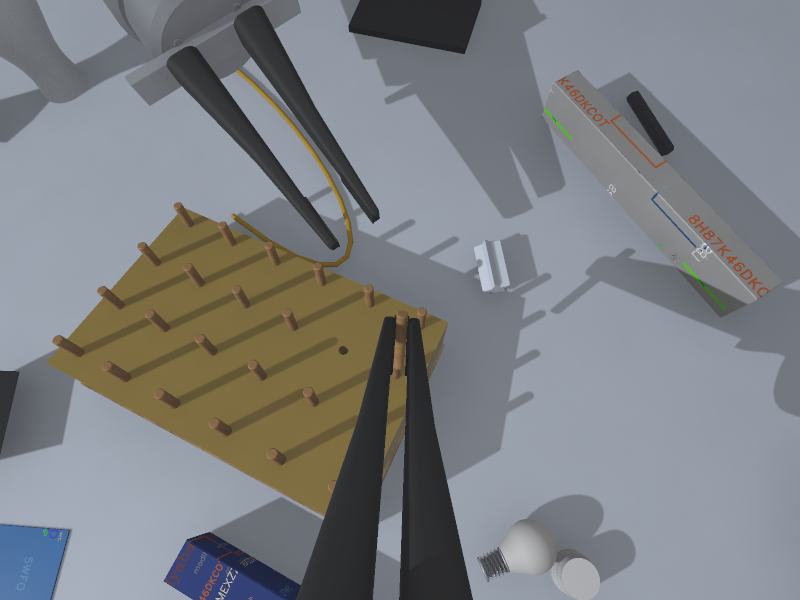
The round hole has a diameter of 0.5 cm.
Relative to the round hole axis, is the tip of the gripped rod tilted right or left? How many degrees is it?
4° left
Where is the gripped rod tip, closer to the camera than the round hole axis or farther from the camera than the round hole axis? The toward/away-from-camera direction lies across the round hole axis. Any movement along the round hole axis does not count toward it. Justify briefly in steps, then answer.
Tip at [398, 366], round hole at [343, 350]
Gap along the axis ≈ 20.7 mm
Pushed straight in, it lands at [398, 379]
Its miss has a component of 36.1 px closer to the camera
Scale that way ≈ 1.87 px/mm
Offset = 36.1 / 1.87 = 19.3 mm
Answer: closer
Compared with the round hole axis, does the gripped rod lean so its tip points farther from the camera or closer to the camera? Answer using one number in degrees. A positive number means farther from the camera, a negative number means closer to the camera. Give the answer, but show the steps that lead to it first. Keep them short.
If it were straight, the gripped rod would be seen about 19° from end-on
It's seen about 39° from end-on
Its back end leans 39 - 19 = 20° farther from the camera, so its tip points closer to the camera
Answer: -20
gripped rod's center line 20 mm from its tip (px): [400, 336]
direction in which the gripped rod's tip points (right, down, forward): [-0.05, 0.74, 0.67]
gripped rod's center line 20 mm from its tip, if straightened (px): [399, 350]
